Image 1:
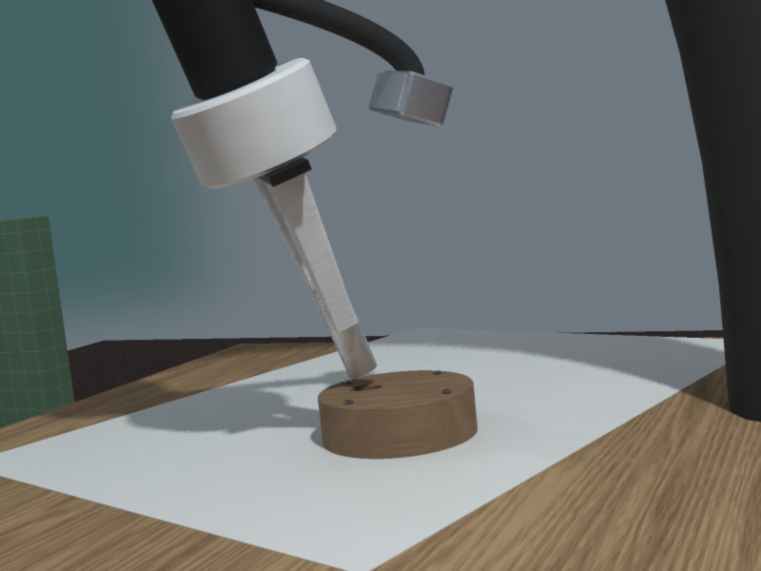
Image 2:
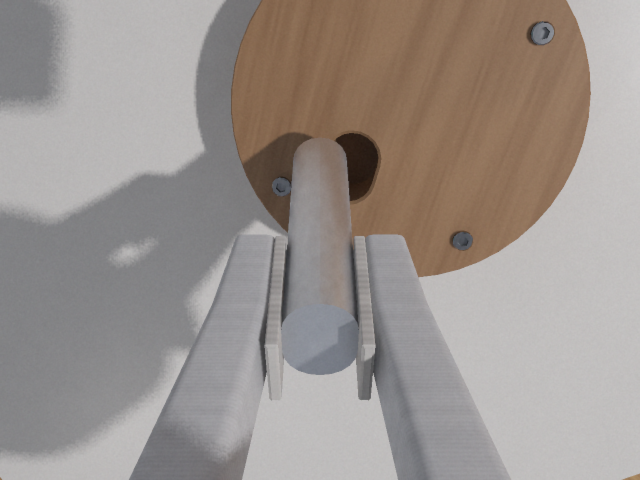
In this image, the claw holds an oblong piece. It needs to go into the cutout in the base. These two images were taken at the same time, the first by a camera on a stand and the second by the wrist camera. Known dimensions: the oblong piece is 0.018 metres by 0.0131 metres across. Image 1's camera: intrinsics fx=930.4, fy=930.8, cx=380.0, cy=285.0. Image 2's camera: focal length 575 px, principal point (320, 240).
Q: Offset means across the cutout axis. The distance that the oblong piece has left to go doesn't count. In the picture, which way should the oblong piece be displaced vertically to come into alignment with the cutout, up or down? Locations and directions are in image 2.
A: Down
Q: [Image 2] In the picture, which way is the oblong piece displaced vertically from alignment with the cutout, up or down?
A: Up
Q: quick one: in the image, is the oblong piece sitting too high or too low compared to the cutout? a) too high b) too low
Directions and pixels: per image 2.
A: a
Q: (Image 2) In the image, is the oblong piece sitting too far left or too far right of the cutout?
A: Left
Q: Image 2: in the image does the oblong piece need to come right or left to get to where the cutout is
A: right
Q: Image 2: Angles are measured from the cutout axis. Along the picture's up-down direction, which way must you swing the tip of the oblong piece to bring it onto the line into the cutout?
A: Downward
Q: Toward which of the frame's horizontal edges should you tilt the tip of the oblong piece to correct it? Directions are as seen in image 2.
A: Toward the bottom edge
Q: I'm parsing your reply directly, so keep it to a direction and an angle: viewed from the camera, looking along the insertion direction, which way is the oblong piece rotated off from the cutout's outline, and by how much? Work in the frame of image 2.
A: counterclockwise 14°
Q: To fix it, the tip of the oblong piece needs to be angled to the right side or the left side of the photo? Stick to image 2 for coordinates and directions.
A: It needs to be angled to the right side.
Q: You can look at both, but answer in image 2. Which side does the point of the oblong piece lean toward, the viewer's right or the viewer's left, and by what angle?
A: The viewer's left, 8°
